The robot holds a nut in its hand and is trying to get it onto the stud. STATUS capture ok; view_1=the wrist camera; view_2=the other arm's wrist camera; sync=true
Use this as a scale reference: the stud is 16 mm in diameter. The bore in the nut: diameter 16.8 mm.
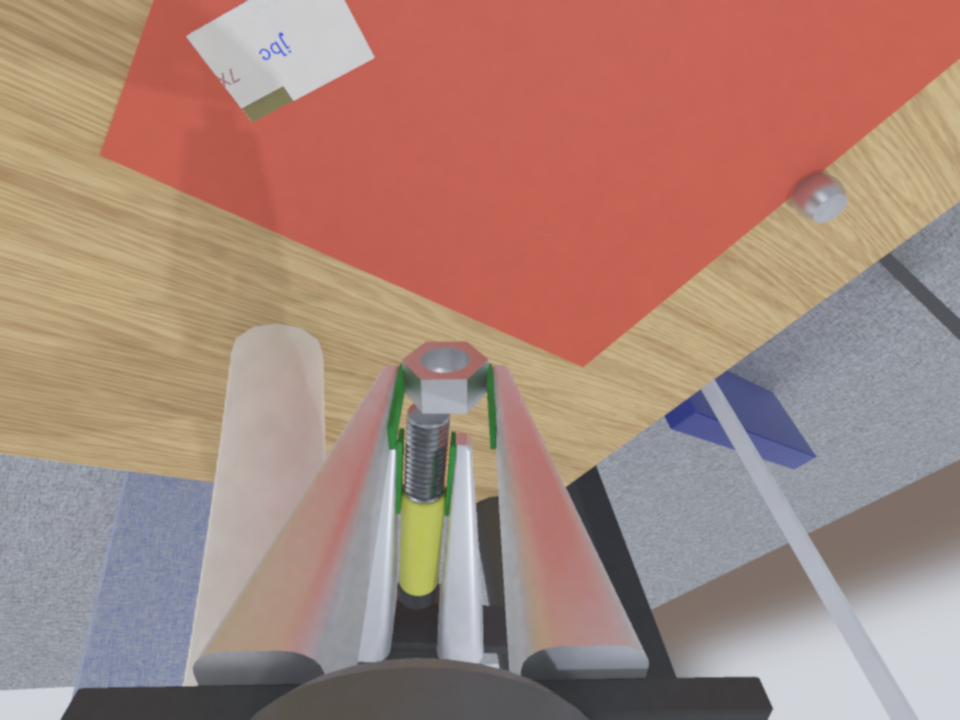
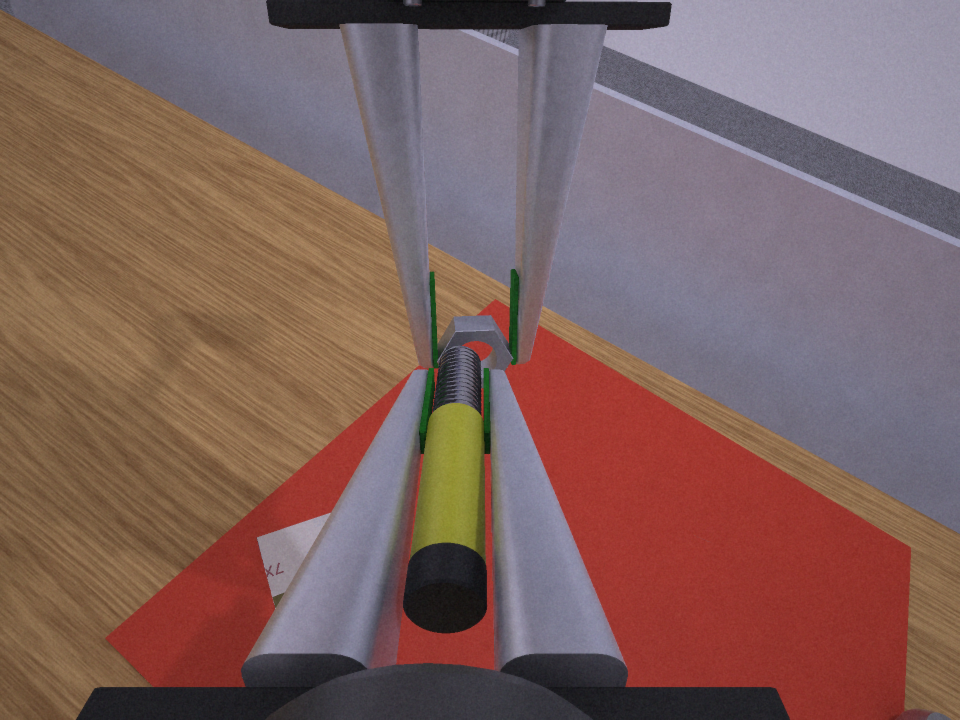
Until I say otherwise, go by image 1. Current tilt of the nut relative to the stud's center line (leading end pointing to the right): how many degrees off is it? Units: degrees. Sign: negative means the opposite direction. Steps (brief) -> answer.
Leading end at (446, 392)
10 mm back along its center line: (445, 368)
If it were straight, that would be at (448, 369)
The difference has a component of 2.5 px to the left
At about 2.91 px/mm, that's 2.5 / 2.91 = 0.9 mm
Its rear end leans asin(0.9 / 10) = 5° that way, so its leading end points to the right
So: 5

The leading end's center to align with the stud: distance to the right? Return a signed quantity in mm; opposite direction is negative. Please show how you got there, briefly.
Leading end at (446, 392), stud at (428, 412)
Gap along the axis ≈ 6.9 mm
Pushed straight on, it lands at (444, 408)
Its miss has a component of 15.8 px to the right
Scale that way ≈ 2.81 px/mm
Offset = 15.8 / 2.81 = 5.6 mm
So: -5.6

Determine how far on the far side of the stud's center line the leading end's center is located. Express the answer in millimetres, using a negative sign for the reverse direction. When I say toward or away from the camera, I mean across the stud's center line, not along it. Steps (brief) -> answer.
Image 1: leading end at (446, 392), stud at (428, 412)
Image 2: leading end at (475, 360), stud at (460, 363)
Let g be the gap along the axis, d the offset away from image 1's camera, and s the offset to the right in image 1
s ≈ 5.6 mm
In image 1 it looks 7.1 mm out along the axis: 0.79 g + 0.61 d - 0.01 s = 7.1
In image 2 it looks 1.4 mm out along the axis: 0.51 g - 0.86 d + 0.06 s = 1.4
Solving: g = 6.9 mm, d = 2.8 mm
So: 2.8
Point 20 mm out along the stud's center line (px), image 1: (431, 364)
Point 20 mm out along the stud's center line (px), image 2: (461, 338)
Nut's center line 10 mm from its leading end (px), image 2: (473, 348)
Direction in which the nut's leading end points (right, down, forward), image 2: [0.09, 0.47, -0.88]
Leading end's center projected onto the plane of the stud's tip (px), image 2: (475, 369)
